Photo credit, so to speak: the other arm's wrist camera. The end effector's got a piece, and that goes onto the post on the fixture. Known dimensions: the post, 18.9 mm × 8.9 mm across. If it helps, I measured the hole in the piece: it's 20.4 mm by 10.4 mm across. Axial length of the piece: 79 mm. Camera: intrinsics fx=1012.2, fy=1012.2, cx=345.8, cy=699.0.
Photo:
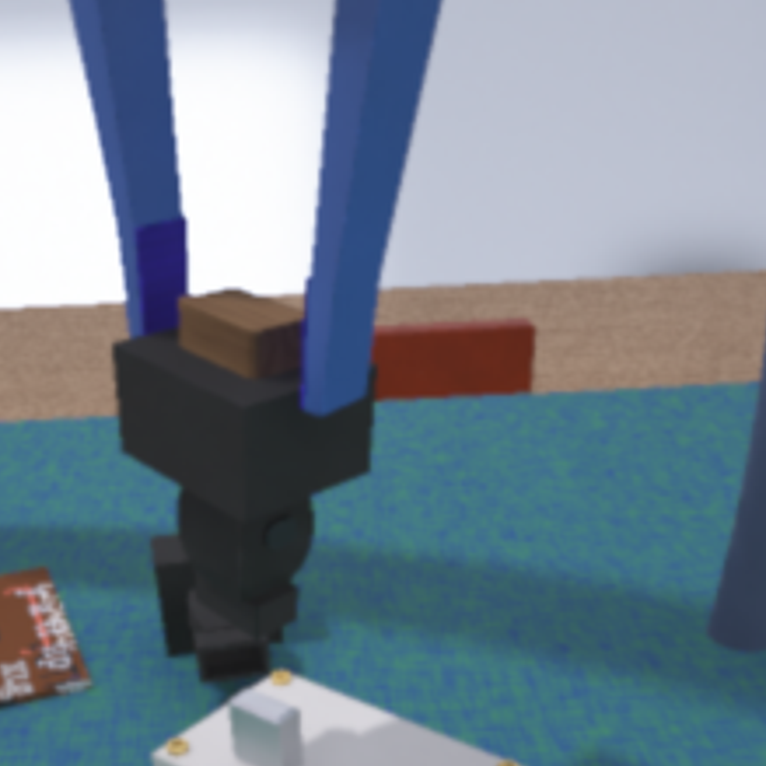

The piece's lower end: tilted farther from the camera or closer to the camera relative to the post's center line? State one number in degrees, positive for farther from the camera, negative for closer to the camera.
5.9
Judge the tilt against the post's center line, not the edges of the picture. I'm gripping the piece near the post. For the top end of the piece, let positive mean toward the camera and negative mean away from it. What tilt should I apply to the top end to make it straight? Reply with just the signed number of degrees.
-5.9
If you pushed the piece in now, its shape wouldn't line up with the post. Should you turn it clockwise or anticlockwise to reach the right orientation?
Turn it anticlockwise.
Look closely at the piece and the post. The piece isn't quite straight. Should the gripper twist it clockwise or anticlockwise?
anticlockwise
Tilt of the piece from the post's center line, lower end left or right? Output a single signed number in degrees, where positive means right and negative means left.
-4.1
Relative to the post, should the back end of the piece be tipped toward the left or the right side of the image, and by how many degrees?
Toward the left side, 4.1 degrees
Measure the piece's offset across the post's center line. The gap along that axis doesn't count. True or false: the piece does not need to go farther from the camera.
True
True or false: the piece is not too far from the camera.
False
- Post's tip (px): (263, 702)
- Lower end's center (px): (246, 609)
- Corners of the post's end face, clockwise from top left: (234, 697), (249, 688), (293, 706), (278, 716)
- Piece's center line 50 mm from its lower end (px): (244, 432)
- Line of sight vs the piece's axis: 56.4°
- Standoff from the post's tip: 27.0 mm
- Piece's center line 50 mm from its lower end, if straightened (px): (229, 424)
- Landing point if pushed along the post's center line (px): (254, 694)
